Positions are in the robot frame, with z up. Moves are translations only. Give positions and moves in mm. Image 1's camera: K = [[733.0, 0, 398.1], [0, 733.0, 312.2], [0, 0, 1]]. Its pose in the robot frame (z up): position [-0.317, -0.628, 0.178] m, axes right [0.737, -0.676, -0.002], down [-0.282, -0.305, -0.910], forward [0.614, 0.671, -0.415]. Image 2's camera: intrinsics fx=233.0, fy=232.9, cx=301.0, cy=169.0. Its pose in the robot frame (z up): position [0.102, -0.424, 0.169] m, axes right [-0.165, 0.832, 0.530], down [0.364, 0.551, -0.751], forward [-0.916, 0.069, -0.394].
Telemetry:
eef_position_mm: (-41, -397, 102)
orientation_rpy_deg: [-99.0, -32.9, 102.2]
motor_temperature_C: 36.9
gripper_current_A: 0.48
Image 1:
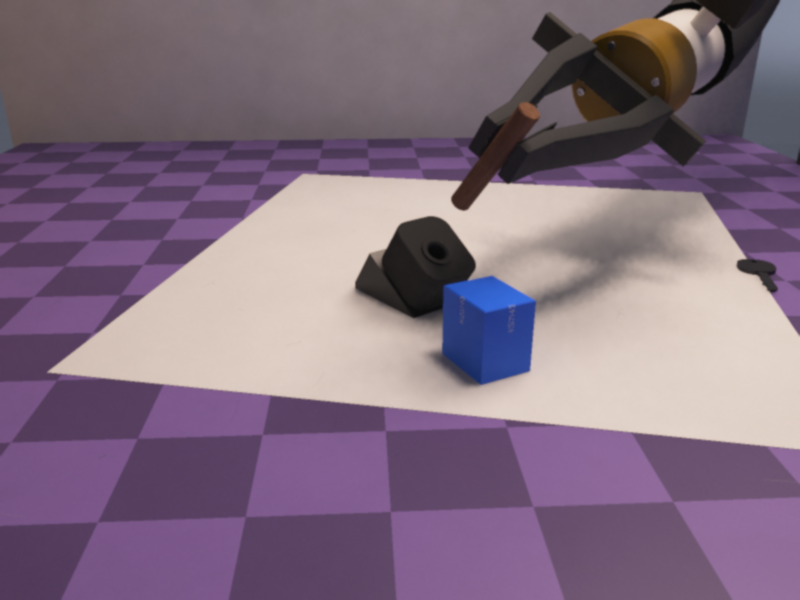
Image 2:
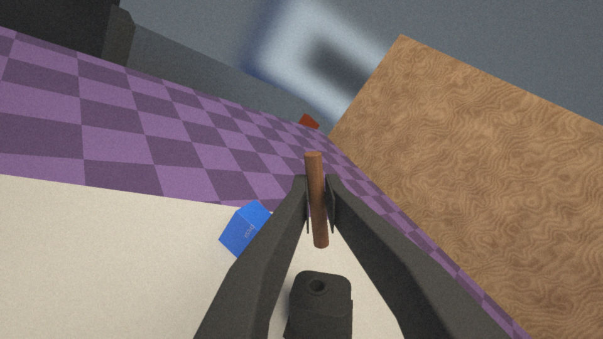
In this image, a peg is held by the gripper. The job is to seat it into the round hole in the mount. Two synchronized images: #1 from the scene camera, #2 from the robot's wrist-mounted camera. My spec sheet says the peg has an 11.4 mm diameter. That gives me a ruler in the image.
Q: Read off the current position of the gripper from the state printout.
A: (-41, -397, 102)
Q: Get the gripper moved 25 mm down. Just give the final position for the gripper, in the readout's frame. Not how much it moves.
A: (-41, -397, 77)
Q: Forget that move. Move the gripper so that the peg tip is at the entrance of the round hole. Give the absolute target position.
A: (-39, -379, 70)
